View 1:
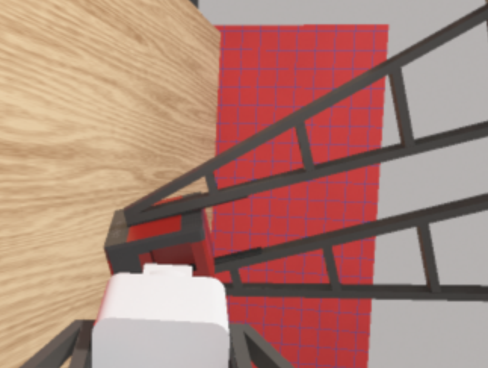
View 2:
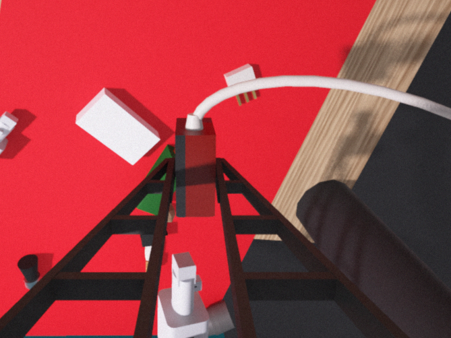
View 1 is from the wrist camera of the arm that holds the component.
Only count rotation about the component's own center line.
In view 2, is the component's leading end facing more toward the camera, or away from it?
toward
